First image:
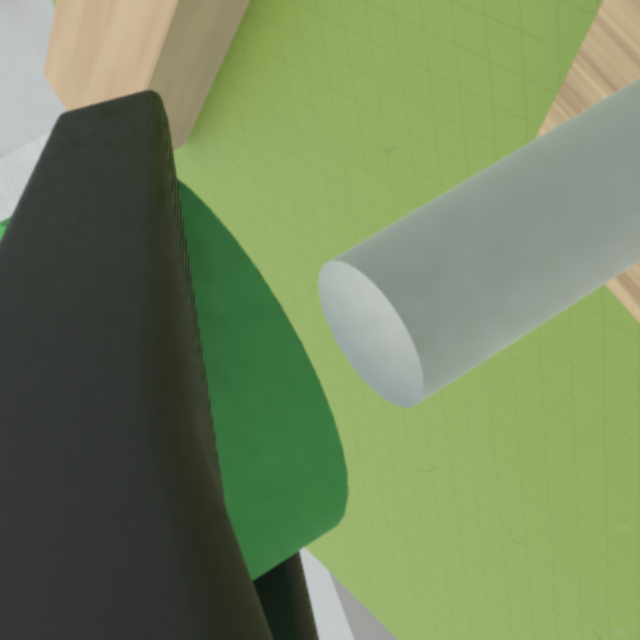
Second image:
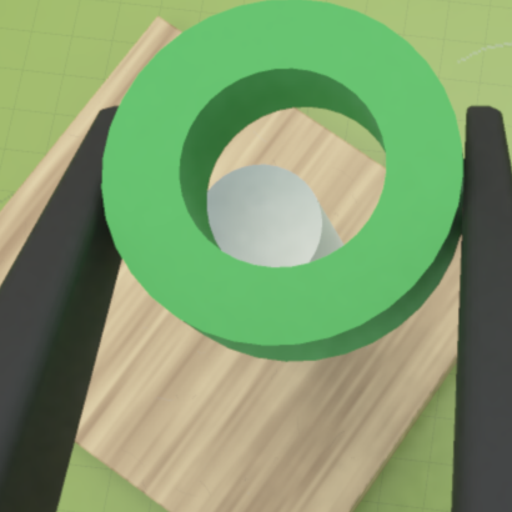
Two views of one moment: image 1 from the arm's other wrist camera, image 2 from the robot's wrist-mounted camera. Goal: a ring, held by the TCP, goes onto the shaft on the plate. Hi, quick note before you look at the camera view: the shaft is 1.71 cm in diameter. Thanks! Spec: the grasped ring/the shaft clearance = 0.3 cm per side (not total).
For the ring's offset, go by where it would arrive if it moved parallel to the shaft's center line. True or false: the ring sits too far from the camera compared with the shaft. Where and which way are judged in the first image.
False
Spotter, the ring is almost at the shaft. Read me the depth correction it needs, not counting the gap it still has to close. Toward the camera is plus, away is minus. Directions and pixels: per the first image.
-5.0 mm
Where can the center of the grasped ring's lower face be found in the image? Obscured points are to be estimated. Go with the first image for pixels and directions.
[221, 346]
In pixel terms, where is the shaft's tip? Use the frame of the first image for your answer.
[369, 334]
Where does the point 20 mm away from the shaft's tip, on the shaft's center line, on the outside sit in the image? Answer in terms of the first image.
[208, 433]
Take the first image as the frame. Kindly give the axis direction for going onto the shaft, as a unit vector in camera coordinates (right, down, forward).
[0.83, -0.49, 0.27]
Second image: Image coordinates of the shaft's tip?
[258, 225]
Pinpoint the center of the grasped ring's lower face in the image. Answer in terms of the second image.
[301, 197]
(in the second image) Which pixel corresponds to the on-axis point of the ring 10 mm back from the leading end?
[288, 175]
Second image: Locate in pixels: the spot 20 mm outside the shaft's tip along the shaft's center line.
[227, 188]
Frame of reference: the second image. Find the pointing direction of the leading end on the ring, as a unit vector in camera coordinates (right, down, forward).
[0.00, 0.27, 0.96]
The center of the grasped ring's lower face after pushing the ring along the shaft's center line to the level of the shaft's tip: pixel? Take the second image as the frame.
[319, 225]
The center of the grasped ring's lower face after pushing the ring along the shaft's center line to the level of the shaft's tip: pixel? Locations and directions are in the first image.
[352, 268]
